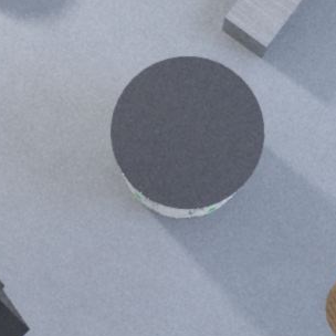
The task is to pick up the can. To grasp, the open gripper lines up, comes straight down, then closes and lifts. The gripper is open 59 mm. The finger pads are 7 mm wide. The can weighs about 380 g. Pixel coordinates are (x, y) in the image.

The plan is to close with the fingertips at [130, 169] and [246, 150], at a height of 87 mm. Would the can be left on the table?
Yes
